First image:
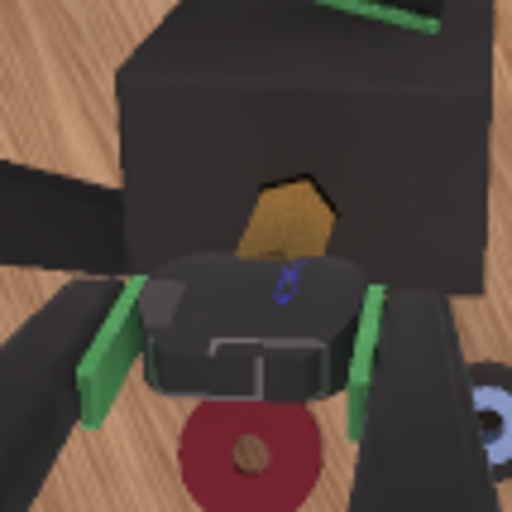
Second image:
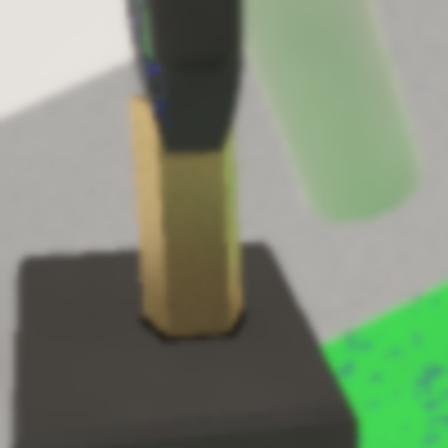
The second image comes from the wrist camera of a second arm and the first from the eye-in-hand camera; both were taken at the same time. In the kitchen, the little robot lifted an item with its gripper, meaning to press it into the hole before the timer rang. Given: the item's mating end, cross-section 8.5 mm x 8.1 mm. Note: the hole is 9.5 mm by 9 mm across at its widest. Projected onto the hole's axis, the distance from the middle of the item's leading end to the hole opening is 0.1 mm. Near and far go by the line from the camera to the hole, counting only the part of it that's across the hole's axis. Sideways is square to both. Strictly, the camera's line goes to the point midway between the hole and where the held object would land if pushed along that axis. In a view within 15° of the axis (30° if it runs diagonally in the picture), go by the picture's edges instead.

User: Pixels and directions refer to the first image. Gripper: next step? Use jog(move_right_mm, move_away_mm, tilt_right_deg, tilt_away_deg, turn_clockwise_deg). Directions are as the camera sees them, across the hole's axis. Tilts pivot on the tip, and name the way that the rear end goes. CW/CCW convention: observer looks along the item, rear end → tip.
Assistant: jog(0.0, 0.0, 0, 0, 0)
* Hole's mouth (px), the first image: [296, 212]
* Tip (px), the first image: [295, 213]
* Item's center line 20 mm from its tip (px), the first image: [267, 290]
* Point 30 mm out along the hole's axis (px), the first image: [250, 337]
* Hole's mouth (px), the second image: [195, 321]
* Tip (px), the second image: [195, 319]
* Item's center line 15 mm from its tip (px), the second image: [186, 150]
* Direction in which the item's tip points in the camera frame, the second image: [-0.01, 0.90, 0.43]
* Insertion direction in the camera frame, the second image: [-0.01, 0.90, 0.43]
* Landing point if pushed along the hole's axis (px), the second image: [195, 321]
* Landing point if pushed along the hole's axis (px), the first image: [296, 212]
